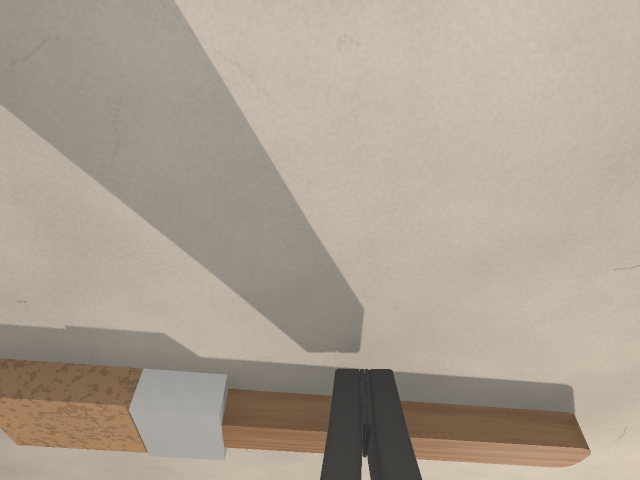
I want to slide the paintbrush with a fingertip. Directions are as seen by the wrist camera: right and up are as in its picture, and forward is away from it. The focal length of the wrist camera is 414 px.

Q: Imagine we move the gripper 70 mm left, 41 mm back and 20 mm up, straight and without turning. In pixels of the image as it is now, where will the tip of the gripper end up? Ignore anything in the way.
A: (3, 361)

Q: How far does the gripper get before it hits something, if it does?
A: All the way
